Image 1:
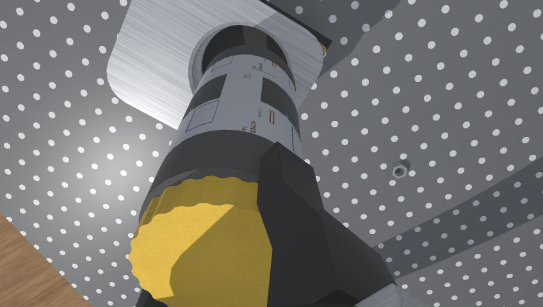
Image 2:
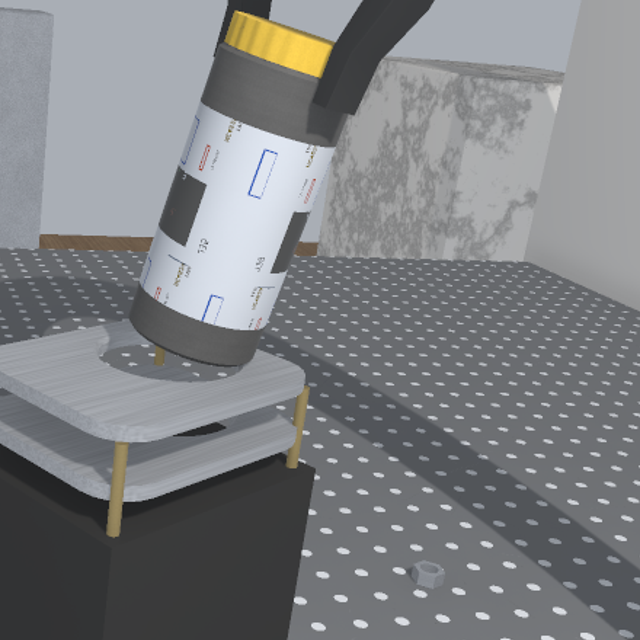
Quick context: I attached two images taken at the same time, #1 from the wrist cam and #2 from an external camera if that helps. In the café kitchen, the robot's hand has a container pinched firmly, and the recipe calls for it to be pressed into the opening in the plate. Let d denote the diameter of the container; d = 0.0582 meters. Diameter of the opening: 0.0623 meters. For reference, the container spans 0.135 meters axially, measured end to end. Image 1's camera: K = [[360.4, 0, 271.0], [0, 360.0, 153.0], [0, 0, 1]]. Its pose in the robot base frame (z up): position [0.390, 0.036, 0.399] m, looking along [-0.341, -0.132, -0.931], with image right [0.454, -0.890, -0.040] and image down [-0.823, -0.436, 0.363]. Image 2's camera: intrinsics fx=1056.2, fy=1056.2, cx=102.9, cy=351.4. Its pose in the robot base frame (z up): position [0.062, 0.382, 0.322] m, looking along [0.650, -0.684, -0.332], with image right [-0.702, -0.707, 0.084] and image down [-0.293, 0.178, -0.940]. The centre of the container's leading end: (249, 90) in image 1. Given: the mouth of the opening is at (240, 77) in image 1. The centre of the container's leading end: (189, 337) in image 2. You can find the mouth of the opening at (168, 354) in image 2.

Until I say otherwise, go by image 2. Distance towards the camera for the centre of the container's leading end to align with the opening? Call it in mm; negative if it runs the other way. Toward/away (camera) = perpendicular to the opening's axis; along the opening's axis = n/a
4.6
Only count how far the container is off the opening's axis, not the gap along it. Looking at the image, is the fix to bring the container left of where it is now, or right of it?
The fix is to bring it left.
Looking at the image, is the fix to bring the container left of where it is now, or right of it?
The fix is to bring it left.
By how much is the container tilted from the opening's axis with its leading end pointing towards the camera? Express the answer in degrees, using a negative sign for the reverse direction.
-1
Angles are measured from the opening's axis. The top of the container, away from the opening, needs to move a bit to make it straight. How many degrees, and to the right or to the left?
13° to the left
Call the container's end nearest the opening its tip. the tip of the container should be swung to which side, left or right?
right
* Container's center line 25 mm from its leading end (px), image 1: (245, 108)
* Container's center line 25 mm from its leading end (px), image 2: (208, 286)
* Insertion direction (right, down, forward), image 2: [-0.08, 0.94, 0.33]
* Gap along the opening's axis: 7.2 mm
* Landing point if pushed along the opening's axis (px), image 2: (187, 353)
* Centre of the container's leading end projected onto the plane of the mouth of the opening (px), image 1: (250, 88)
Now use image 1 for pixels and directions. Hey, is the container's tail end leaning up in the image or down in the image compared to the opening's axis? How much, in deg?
13 deg down
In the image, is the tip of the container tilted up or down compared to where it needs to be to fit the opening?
up
